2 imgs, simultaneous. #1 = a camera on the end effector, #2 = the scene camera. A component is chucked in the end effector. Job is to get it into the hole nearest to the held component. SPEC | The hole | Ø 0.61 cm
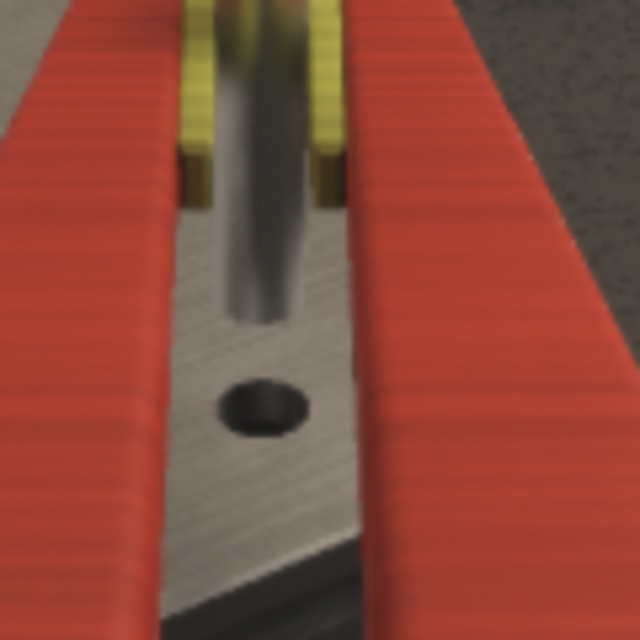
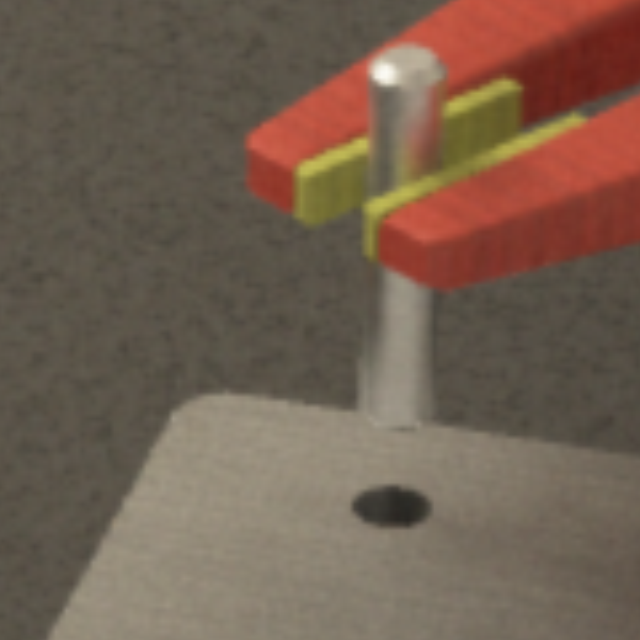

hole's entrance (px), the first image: [262, 408]
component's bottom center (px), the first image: [259, 309]
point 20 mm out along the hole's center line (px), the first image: [262, 146]
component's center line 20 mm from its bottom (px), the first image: [261, 35]
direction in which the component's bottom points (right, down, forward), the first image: [-0.02, 0.87, 0.50]
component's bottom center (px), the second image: [397, 418]
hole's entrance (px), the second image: [392, 507]
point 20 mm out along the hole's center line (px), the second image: [401, 274]
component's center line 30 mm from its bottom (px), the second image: [408, 60]
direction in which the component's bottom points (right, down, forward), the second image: [-0.02, 0.84, 0.54]
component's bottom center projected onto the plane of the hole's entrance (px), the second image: [394, 508]
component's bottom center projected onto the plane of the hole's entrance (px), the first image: [259, 408]
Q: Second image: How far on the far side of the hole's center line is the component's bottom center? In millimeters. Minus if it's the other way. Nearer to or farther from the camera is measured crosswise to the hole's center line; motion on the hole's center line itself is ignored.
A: -0.1
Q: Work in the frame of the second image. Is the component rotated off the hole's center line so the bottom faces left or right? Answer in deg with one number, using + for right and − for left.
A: 0
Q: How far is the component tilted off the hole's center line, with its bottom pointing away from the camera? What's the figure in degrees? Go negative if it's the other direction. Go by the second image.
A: 0
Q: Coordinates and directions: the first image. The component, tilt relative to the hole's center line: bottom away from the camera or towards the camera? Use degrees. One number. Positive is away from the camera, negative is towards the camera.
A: 0
